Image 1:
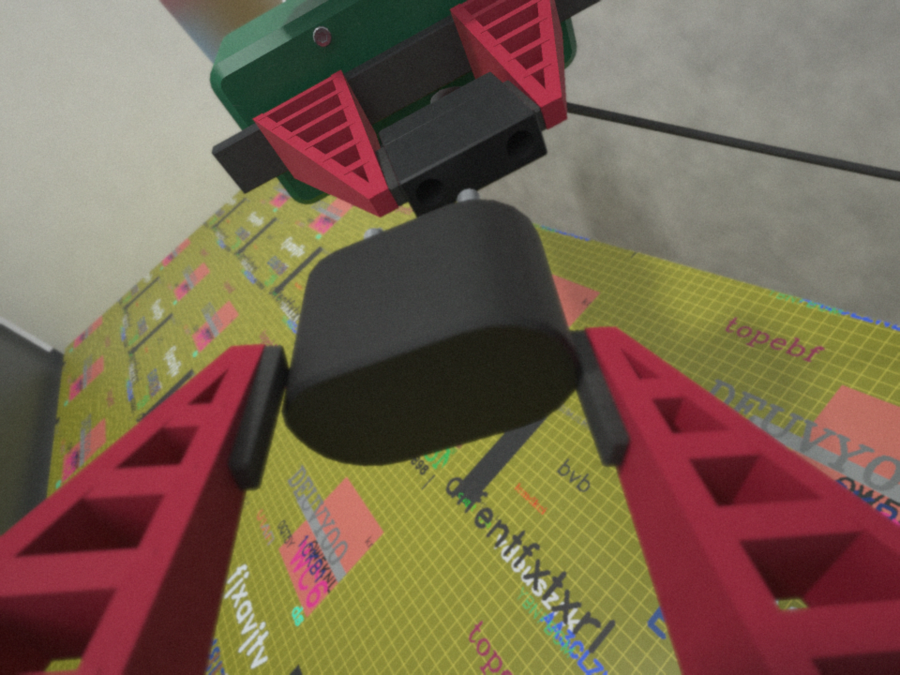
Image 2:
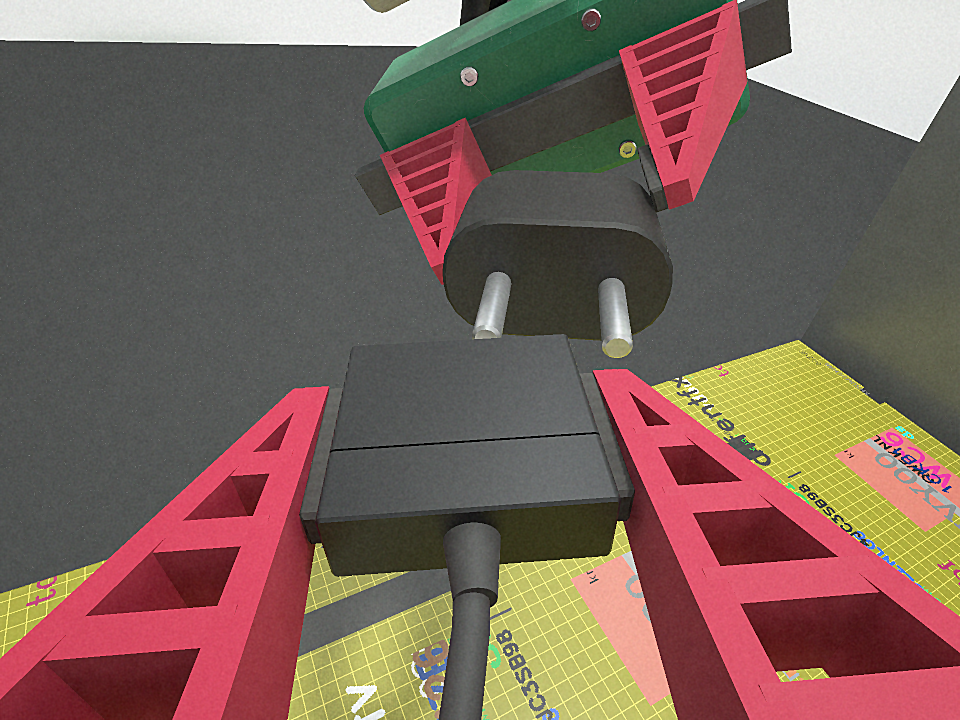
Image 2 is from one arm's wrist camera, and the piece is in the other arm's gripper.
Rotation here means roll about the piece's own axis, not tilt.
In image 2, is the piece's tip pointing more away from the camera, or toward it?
Toward
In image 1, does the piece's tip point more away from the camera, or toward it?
Away
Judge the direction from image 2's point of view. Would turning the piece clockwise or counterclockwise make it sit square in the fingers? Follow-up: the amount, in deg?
23.0° counterclockwise
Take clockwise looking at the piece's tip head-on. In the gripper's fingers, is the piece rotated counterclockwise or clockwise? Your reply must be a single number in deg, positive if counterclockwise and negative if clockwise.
-23.0
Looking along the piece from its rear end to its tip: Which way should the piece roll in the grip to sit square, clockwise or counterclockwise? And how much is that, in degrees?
23.0° clockwise
